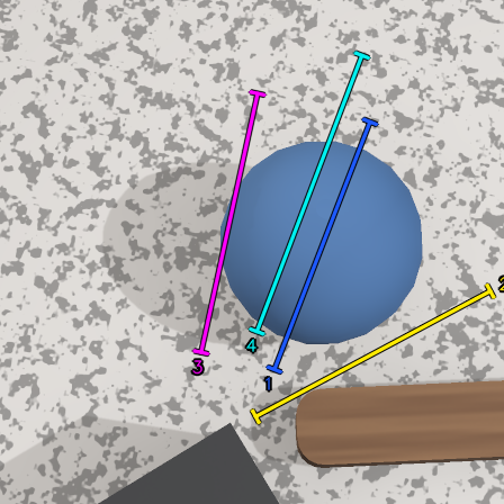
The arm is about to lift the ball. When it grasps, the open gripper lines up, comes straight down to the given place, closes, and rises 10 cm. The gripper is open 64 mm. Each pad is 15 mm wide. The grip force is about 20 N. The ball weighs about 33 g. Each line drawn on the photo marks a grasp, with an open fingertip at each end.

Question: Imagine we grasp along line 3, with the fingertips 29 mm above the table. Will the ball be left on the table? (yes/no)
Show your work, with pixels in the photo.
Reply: Open fingertips: (201, 352) and (257, 93)
Way in: clear.
The fingers overlap it by 14 mm from their tips.
They meet a corner or a slope.
That's too steep for friction to hold.
Answer: yes
